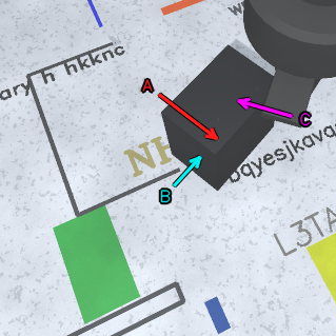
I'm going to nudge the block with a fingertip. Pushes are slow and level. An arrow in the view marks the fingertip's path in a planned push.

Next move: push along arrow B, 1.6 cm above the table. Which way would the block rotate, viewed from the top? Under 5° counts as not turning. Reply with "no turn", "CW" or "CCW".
no turn
